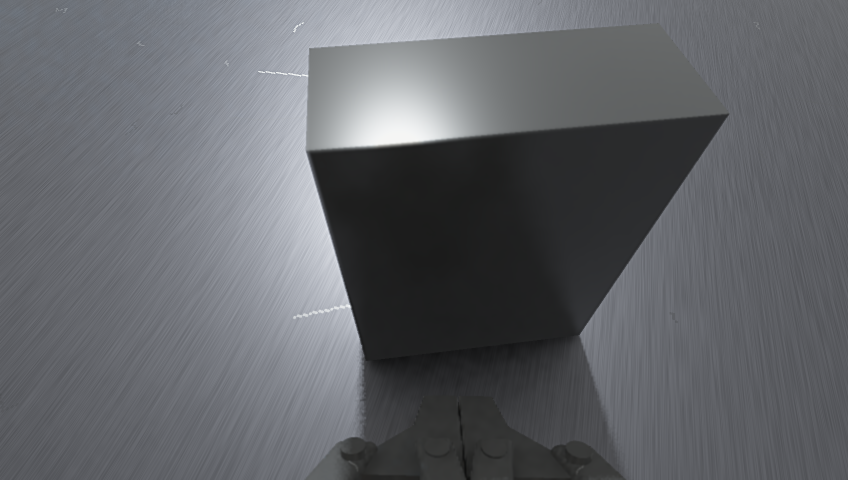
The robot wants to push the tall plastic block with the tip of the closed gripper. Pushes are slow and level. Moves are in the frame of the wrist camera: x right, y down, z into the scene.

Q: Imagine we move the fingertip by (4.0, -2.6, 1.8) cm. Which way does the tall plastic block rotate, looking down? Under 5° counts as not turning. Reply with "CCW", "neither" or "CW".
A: CCW
